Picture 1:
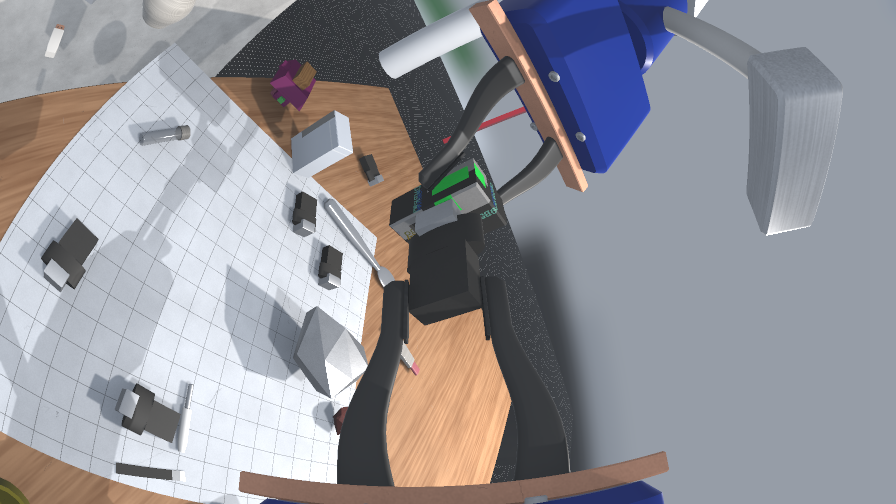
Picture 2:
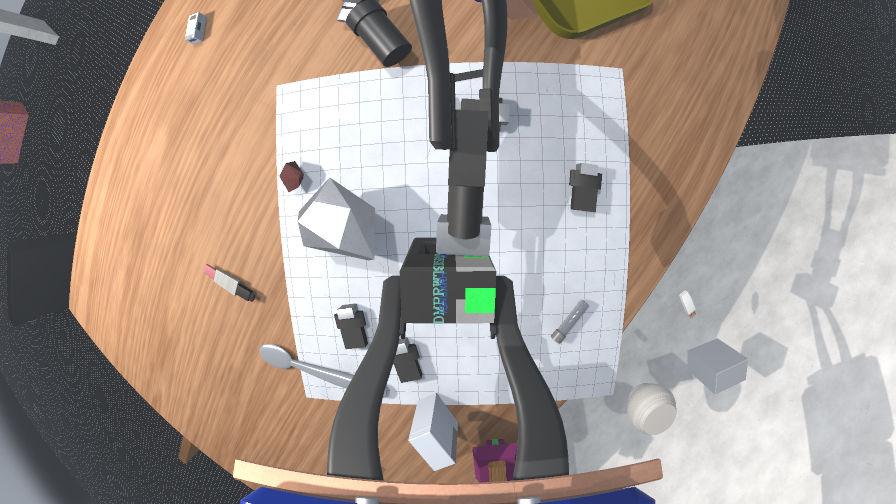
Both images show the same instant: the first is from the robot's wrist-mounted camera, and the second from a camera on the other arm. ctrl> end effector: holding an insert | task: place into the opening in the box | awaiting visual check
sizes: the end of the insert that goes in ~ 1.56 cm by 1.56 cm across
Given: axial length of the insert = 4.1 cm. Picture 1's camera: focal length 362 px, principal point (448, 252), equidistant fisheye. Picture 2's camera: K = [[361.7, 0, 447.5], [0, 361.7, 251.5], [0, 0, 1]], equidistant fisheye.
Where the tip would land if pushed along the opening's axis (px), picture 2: (462, 250)
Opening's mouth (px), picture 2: (447, 247)
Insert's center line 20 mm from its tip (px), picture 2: (466, 184)
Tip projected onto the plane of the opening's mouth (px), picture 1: (444, 218)

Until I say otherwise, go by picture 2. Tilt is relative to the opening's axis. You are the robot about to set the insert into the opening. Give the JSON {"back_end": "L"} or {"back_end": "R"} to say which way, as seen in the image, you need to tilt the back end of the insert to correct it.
{"back_end": "L"}
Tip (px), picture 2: (462, 249)
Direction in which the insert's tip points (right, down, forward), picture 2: [-0.04, 0.97, 0.25]
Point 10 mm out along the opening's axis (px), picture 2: (447, 216)

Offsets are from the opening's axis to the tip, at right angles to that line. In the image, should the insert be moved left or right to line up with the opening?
Left

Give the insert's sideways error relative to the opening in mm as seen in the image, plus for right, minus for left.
+5 mm

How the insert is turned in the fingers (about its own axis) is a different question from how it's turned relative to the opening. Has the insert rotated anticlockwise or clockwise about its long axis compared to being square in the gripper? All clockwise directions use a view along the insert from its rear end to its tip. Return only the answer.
Anticlockwise
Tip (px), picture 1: (444, 219)

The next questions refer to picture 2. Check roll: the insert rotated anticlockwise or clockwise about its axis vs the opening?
Clockwise

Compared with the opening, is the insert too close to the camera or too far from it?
Too close

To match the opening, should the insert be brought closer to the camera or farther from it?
Farther
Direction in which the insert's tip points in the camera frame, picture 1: [-0.01, -0.73, 0.68]

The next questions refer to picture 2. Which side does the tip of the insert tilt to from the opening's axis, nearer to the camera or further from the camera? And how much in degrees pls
0.3° further
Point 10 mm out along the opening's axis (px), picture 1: (440, 249)
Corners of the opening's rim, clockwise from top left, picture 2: (424, 241), (471, 241), (474, 253), (421, 253)
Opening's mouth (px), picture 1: (440, 230)

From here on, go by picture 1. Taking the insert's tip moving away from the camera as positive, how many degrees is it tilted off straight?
2.4°

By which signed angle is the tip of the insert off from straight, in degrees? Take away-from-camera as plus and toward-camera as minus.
+2.4°
